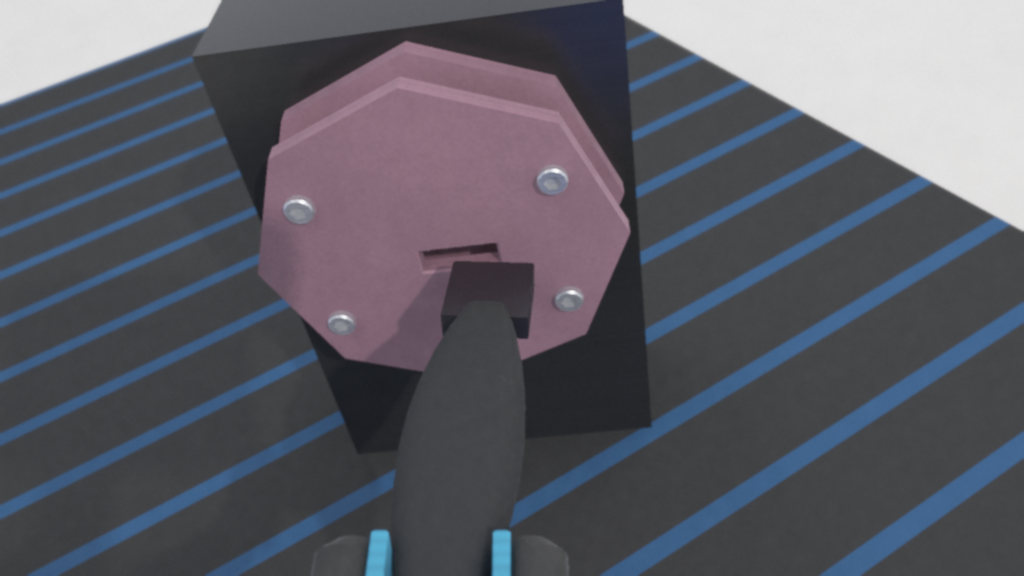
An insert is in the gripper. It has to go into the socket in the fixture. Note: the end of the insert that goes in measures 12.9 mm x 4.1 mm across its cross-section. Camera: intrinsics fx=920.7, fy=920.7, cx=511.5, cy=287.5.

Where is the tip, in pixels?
[494, 271]

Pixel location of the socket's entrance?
[459, 258]

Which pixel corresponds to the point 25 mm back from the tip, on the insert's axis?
[475, 379]

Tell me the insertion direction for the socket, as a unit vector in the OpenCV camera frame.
[0.00, -0.67, 0.74]

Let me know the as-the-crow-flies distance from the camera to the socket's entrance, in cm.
15.4 cm

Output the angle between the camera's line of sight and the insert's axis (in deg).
37.3

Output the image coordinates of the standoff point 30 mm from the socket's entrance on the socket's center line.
[450, 395]

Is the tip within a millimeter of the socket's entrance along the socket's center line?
No

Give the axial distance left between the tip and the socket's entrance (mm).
6.2

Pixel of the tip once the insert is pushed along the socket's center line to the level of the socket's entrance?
[495, 246]

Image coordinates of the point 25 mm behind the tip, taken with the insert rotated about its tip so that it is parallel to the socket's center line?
[492, 390]

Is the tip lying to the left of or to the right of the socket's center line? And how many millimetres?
5.8 mm right

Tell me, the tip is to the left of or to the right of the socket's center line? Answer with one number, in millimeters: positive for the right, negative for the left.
5.8

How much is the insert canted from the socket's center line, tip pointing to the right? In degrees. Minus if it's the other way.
5.6

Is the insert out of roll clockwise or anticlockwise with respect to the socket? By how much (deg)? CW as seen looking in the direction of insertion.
6.0° clockwise

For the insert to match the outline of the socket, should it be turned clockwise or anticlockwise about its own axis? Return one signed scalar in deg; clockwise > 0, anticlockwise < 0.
-6.0

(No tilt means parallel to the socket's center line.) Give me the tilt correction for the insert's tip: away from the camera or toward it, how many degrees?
Toward the camera, 4.3°

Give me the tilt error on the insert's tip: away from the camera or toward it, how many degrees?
Away from the camera, 4.3°

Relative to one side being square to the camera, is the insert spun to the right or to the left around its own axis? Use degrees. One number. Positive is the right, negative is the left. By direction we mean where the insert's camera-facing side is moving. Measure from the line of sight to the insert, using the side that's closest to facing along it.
-10.8

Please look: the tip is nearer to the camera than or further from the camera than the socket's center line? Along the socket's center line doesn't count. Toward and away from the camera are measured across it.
Nearer

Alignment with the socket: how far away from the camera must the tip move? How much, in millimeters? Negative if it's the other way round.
2.9
